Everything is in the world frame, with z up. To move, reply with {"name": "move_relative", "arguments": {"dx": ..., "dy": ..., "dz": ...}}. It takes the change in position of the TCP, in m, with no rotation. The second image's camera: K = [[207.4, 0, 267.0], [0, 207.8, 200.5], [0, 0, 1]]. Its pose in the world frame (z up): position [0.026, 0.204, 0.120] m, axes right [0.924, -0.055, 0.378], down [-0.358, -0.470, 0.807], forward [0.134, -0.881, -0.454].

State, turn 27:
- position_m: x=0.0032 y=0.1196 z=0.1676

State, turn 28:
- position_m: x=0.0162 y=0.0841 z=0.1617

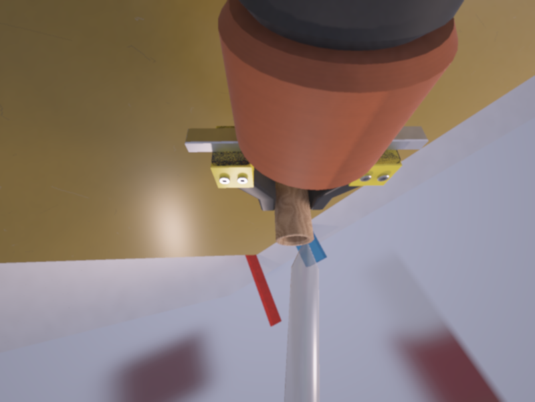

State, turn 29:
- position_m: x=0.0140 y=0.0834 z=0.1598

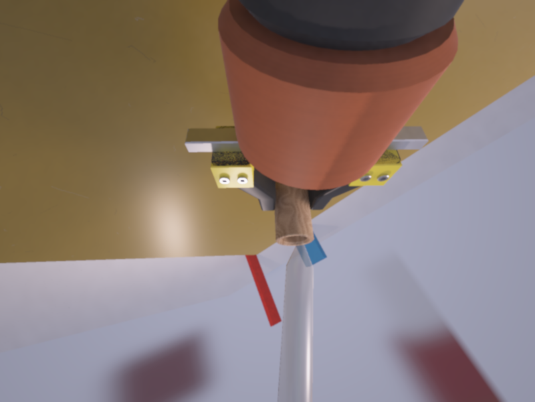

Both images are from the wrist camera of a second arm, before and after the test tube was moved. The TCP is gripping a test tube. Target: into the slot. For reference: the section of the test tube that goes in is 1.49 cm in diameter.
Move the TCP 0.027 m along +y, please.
{"name": "move_relative", "arguments": {"dx": 0.0000, "dy": 0.0270, "dz": 0.0000}}
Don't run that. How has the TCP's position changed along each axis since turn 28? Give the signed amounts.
x=-0.0022 y=-0.0007 z=-0.0019
